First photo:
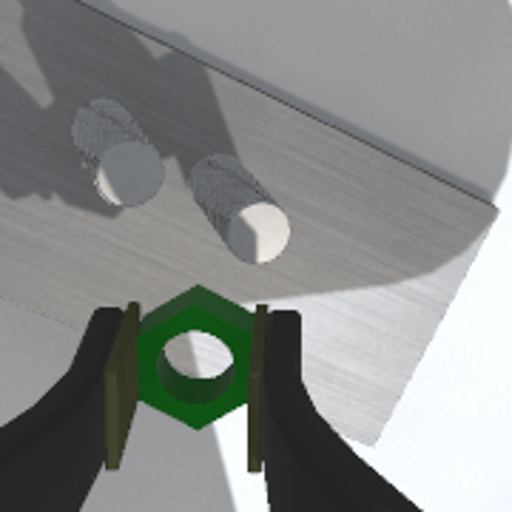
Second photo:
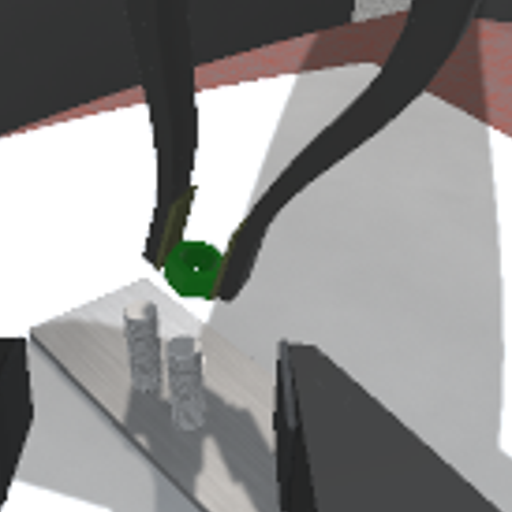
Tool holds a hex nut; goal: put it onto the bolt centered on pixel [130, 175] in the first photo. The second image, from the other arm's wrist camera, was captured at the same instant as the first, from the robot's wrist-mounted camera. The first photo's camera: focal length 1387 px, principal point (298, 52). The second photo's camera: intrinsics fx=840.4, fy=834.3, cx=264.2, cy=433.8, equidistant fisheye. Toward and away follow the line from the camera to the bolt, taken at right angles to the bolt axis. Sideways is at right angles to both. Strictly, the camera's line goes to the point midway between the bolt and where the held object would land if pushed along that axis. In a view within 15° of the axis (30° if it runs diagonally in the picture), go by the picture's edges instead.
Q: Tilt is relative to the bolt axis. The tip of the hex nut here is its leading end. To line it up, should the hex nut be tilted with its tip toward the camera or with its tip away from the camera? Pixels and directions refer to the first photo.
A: Tilt it 9° with its tip toward the camera.

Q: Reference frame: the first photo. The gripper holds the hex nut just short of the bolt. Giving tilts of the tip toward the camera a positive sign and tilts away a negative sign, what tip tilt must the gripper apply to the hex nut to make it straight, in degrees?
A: +9°

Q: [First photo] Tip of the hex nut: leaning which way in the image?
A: Right

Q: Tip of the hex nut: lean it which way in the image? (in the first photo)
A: Left

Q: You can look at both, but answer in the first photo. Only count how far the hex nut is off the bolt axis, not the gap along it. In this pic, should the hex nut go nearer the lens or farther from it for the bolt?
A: Nearer

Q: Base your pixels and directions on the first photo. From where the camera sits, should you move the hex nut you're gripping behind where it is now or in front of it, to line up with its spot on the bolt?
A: In front

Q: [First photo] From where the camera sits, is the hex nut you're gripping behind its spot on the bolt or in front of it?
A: Behind
